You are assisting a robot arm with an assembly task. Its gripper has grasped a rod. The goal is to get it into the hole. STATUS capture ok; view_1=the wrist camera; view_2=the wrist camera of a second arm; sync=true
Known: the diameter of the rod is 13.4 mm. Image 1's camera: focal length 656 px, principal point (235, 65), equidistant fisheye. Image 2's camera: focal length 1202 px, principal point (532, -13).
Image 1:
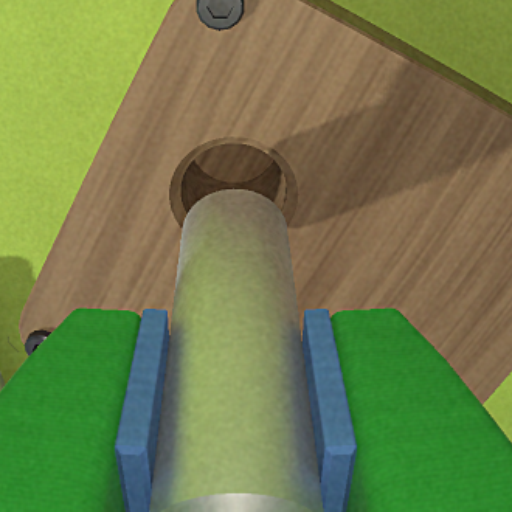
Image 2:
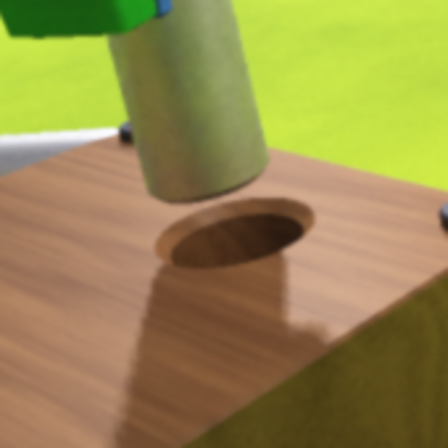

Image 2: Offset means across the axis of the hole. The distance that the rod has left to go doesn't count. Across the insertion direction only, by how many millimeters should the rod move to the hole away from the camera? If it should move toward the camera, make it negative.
-0.7 mm

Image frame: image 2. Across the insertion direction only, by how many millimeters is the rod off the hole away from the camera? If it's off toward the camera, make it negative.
+0.7 mm

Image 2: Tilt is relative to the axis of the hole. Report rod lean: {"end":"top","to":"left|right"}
{"end":"top","to":"left"}

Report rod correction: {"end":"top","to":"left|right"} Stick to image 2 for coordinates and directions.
{"end":"top","to":"right"}

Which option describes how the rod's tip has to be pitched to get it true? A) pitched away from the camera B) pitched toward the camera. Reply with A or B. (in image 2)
A

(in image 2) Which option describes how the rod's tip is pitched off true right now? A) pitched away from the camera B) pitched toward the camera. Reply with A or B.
B

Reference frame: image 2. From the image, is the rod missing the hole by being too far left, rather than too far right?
Yes

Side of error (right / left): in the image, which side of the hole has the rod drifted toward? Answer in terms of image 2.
Left

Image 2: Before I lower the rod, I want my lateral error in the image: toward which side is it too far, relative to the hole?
The left.
